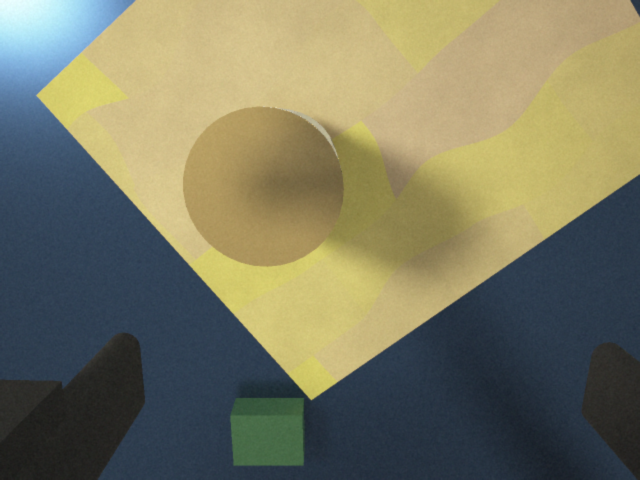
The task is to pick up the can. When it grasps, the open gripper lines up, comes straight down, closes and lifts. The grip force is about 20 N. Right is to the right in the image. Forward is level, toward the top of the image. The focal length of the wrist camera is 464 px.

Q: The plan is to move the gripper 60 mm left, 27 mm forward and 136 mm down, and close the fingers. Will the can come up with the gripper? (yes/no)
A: no

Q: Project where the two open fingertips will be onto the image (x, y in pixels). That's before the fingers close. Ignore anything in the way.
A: (123, 178) and (326, 182)

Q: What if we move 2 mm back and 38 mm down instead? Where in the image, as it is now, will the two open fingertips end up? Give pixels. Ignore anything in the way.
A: (191, 310) and (516, 316)

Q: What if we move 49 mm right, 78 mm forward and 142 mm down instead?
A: (339, 72) and (550, 75)

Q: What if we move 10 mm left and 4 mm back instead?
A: (103, 384) and (535, 393)

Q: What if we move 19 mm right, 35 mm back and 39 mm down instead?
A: (255, 401) and (560, 408)

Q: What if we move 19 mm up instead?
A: (109, 420) and (634, 431)

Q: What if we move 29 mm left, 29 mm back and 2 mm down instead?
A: (44, 466) and (444, 475)
